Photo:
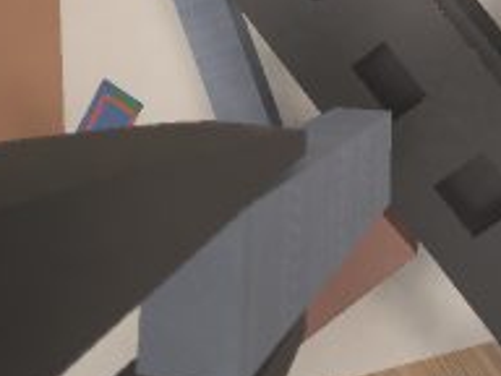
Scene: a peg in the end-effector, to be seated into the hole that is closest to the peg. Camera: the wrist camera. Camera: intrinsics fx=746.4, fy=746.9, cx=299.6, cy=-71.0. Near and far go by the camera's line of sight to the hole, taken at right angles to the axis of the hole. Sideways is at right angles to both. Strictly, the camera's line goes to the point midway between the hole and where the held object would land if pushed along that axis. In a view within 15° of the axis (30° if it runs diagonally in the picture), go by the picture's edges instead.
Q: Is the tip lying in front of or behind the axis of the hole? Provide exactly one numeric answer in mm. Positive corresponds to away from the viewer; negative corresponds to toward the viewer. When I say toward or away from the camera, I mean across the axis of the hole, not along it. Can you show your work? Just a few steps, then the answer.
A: Tip at (362, 154), hole at (388, 81)
Gap along the axis ≈ 63.0 mm
Pushed straight in, it lands at (395, 87)
Its miss has a component of 2.0 px away from the viewer
Scale that way ≈ 2.98 px/mm
Offset = 2.0 / 2.98 = 0.7 mm
So: 0.7

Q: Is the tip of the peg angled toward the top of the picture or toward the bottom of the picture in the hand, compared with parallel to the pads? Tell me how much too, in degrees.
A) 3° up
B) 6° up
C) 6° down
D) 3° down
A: C

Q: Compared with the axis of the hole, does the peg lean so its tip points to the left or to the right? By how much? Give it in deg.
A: 7° right

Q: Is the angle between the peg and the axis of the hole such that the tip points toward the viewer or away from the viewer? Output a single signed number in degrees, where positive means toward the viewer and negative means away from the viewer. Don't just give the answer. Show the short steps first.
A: Tip at (362, 154)
50 mm back along its center line: (298, 206)
If it were straight, that would be at (315, 252)
The difference has a component of 28.5 px toward the viewer
At about 5.23 px/mm, that's 28.5 / 5.23 = 5.4 mm
Its rear end leans asin(5.4 / 50) = 6° that way, so its tip points away from the viewer
So: -6

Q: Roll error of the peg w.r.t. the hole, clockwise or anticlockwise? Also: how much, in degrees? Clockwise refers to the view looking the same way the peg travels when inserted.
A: 39° clockwise

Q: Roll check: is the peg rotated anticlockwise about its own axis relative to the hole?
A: No

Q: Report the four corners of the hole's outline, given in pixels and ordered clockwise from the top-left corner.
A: (349, 67), (384, 40), (428, 96), (393, 122)

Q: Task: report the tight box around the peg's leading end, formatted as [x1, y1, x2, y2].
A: [333, 107, 391, 204]

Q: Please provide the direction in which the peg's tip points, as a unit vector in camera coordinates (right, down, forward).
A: [0.31, 0.10, 0.95]
